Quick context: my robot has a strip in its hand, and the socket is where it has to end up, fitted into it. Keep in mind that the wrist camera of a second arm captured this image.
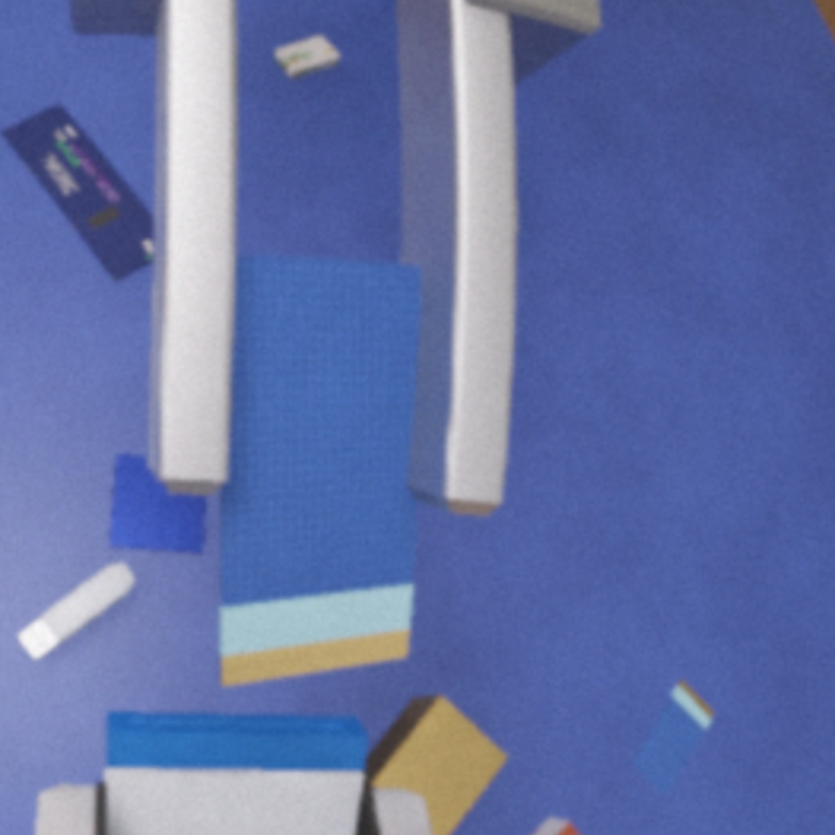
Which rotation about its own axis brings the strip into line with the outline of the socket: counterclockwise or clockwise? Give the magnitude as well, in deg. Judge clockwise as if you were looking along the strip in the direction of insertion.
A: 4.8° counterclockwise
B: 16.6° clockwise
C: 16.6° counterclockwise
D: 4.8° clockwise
B

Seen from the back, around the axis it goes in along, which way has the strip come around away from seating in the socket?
Counterclockwise

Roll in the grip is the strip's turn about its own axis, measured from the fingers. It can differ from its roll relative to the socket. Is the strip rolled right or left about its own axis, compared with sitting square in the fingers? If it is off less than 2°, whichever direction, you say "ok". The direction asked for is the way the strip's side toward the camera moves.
Right

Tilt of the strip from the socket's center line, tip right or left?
Right

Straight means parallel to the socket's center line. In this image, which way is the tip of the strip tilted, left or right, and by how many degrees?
Right, 2.6 degrees

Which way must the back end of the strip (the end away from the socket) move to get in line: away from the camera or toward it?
Away from the camera

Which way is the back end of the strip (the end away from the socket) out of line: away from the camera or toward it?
Toward it
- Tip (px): (318, 670)
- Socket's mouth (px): (237, 723)
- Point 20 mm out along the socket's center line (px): (247, 572)
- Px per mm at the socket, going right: 7.6

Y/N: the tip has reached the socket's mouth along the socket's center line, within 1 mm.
No
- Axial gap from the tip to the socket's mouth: 8.1 mm
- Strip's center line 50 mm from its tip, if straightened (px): (341, 267)
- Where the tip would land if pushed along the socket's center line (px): (312, 730)
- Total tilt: 5.7°
